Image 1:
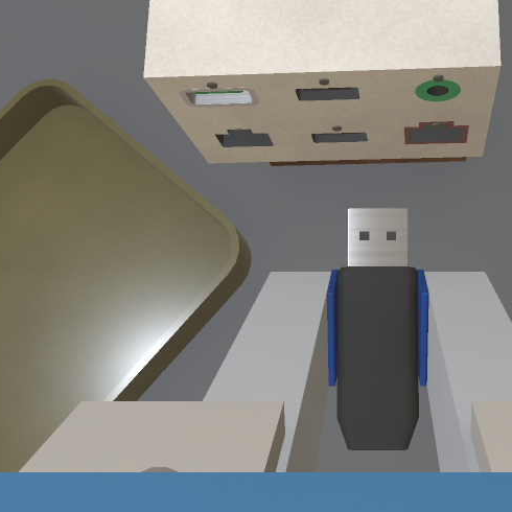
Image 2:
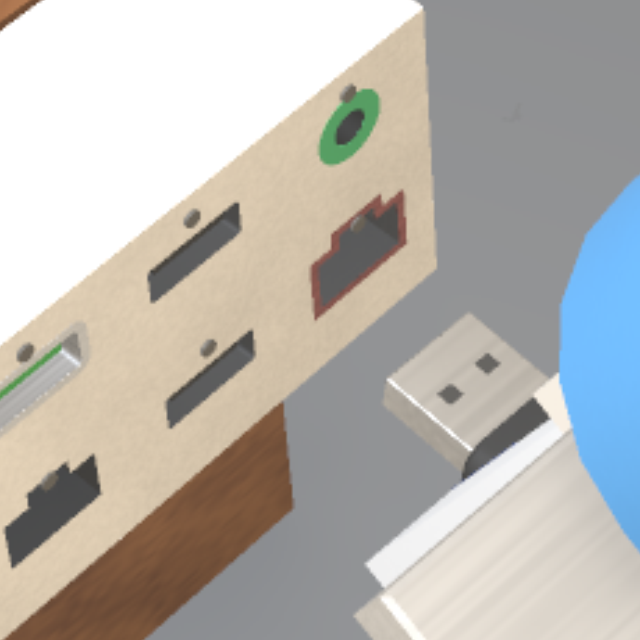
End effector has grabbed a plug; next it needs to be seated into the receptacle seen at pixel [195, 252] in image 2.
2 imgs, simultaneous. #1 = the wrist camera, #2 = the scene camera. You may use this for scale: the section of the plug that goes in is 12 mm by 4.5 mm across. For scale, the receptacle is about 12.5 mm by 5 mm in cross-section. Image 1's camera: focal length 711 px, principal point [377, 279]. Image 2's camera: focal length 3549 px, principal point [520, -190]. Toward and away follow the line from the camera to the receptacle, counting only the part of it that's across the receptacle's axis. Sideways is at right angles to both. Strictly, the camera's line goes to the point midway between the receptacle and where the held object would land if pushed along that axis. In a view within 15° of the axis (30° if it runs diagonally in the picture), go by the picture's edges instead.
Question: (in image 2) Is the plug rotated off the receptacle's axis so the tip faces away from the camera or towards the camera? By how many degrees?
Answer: towards, 6 deg
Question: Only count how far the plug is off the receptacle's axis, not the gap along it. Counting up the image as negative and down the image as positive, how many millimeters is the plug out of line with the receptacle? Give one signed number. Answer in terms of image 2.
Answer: -5 mm
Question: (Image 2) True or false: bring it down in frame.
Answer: True
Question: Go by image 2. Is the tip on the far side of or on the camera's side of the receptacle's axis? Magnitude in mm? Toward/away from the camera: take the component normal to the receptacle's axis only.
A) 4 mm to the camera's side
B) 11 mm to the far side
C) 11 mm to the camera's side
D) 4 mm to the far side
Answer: B
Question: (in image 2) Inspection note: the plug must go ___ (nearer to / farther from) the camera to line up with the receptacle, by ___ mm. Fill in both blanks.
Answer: Nearer to, 11 mm
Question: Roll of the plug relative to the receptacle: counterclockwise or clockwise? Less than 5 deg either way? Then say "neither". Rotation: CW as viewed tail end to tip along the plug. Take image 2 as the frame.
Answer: neither
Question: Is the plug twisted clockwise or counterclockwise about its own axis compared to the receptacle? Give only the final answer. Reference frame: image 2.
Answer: clockwise
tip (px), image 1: [377, 209]
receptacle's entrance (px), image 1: [327, 94]
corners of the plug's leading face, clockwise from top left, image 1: [347, 207], [408, 207], [407, 212], [348, 212]
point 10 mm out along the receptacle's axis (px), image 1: [327, 140]
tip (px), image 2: [425, 357]
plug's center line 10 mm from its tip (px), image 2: [498, 419]
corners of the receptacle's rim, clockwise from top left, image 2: [146, 273], [238, 199], [241, 231], [151, 305]
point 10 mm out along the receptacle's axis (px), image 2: [265, 305]
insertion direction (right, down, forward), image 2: [-0.74, -0.46, 0.49]
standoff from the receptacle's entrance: 22 mm
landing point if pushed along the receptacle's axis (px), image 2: [268, 241]
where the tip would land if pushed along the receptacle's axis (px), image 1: [377, 109]
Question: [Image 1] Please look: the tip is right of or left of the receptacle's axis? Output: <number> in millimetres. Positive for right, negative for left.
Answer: 10
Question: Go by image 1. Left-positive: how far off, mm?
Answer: -10 mm
